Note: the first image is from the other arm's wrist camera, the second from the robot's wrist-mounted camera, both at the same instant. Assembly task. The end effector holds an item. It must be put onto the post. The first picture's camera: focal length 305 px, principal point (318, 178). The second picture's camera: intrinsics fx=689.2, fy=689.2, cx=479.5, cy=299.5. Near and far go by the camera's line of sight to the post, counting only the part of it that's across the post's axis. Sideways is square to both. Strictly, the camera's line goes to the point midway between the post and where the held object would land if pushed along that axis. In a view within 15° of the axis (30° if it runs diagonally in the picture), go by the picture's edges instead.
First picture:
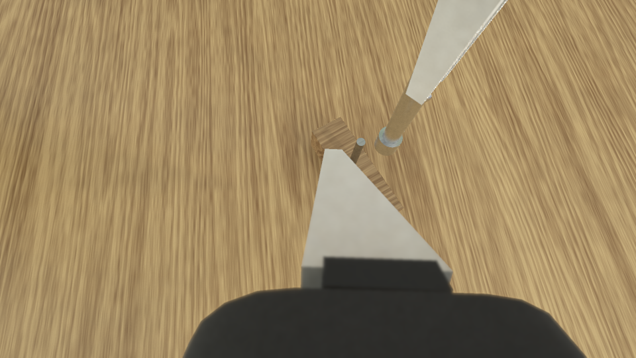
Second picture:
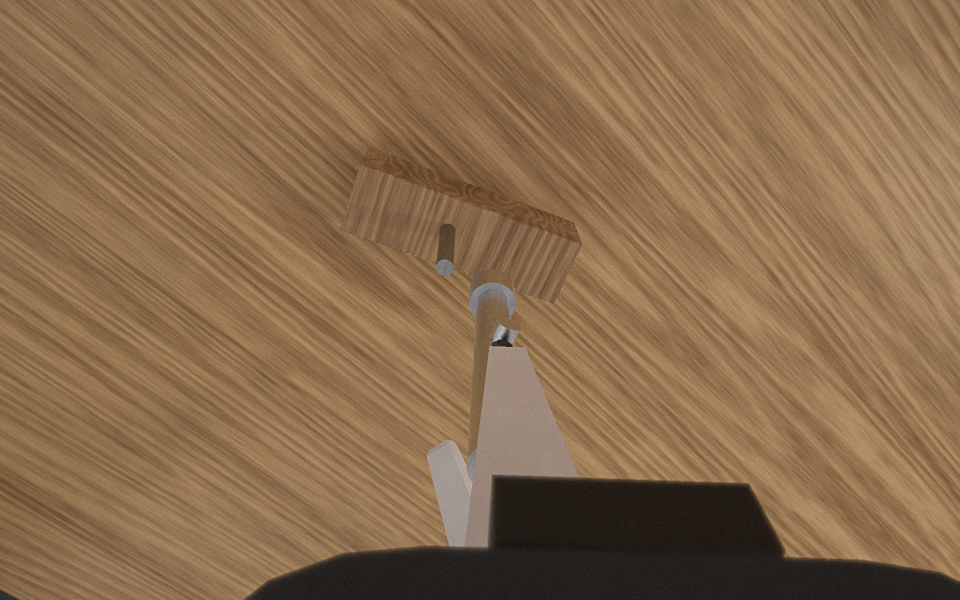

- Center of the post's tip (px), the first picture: (361, 141)
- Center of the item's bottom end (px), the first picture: (385, 145)
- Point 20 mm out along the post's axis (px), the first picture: (367, 125)
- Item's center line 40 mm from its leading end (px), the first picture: (410, 103)
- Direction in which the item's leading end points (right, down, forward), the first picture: [-0.07, 0.37, 0.92]
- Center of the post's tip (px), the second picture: (444, 267)
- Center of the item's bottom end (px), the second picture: (491, 289)
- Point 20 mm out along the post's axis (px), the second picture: (442, 296)
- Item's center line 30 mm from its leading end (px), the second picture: (493, 336)
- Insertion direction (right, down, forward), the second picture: [-0.01, -0.45, 0.89]
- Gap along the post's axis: 14.2 mm
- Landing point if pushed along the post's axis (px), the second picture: (490, 269)
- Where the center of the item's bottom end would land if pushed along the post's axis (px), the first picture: (379, 155)

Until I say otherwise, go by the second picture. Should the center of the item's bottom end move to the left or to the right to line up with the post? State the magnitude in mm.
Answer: Left, 14.2 mm

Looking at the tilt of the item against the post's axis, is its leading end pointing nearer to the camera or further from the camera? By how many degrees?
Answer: Further, 2.7°

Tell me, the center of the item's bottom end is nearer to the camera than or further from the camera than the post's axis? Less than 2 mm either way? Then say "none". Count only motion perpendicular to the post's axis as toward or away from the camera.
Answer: none

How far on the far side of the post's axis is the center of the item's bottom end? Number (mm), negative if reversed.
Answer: 0.4
